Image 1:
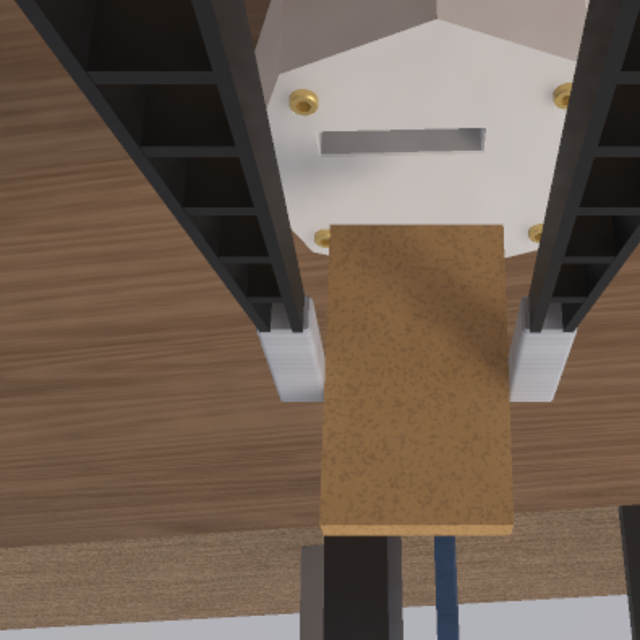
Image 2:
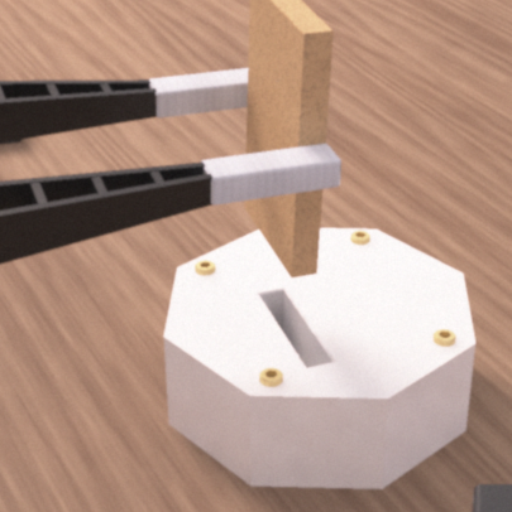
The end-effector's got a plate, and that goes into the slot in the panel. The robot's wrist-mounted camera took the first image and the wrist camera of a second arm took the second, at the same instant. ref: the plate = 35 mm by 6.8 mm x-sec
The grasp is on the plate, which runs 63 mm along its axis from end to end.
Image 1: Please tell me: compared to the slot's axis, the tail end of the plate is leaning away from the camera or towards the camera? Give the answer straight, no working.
away
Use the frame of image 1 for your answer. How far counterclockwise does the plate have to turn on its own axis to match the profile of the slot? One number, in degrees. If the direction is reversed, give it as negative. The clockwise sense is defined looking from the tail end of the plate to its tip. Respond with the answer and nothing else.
0
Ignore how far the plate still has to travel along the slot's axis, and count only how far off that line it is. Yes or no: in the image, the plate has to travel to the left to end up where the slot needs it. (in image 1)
Yes
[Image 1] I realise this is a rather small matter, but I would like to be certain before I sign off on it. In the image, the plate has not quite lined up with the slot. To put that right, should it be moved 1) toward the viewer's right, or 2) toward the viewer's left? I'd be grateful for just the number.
2
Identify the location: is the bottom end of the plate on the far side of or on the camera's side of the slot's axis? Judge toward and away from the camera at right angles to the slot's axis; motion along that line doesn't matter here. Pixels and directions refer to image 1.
camera's side
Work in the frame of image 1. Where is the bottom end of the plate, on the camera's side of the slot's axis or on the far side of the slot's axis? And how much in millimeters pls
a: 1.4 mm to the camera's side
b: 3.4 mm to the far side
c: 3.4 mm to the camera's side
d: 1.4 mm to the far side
c
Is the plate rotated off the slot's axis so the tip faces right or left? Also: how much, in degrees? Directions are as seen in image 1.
1° right
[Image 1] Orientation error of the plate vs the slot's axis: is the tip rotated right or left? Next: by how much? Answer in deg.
1° right
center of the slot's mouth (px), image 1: (401, 142)
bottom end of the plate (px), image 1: (416, 233)
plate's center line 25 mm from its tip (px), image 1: (416, 342)
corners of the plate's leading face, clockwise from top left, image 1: (330, 223), (503, 223), (500, 242), (332, 242)
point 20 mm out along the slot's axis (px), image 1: (402, 220)
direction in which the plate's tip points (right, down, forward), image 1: [0.00, -0.94, 0.33]
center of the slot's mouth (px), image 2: (294, 325)
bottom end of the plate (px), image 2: (279, 240)
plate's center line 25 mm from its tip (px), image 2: (283, 153)
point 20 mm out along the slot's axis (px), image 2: (295, 262)
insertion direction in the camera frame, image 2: [-0.01, 0.85, 0.53]
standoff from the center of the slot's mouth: 25.7 mm
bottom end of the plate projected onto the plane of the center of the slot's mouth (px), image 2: (278, 322)
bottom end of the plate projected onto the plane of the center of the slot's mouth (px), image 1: (413, 131)
